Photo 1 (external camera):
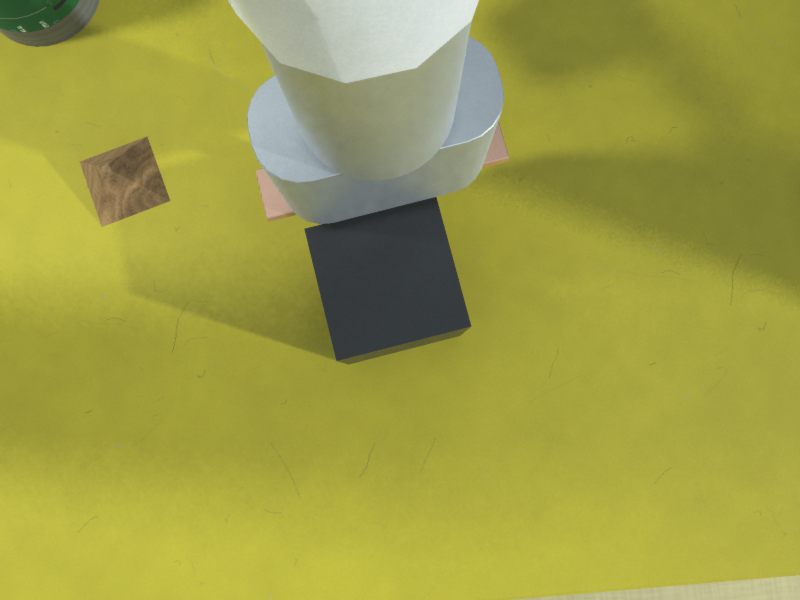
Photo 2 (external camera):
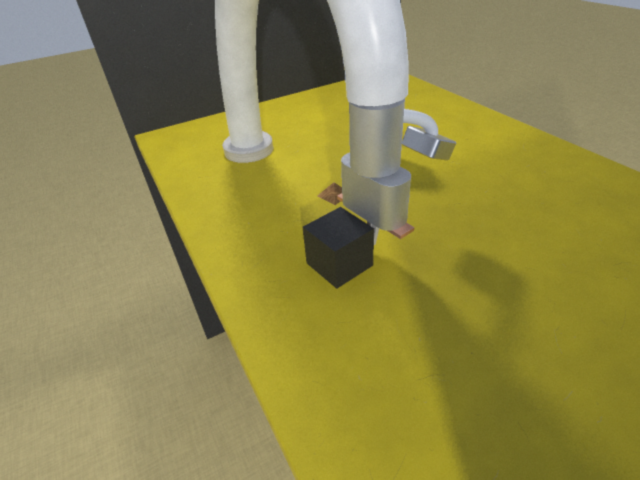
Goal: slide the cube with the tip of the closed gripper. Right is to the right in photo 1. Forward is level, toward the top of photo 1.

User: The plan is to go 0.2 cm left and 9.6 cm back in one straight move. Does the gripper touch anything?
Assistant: Yes
